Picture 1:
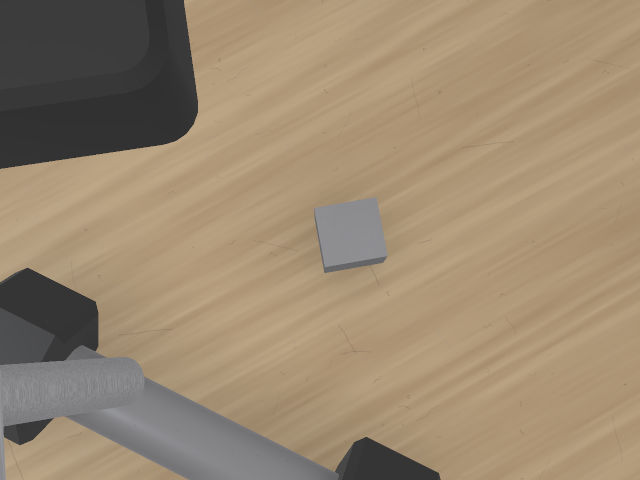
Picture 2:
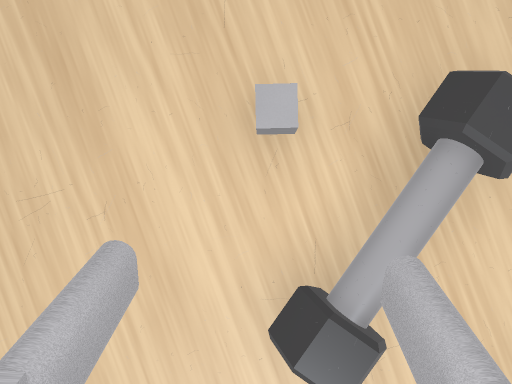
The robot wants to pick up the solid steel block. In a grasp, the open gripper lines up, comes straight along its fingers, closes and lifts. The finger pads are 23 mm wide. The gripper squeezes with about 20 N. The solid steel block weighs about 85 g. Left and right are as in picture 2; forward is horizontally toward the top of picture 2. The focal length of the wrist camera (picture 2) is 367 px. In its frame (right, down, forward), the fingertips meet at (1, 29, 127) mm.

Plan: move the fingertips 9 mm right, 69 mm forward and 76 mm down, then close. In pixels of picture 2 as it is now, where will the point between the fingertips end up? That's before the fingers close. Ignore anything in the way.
(277, 118)

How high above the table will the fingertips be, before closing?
10 mm

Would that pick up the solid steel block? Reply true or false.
true

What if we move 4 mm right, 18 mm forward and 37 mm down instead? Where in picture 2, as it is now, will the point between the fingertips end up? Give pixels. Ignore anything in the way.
(270, 215)

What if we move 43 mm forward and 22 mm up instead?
(258, 142)
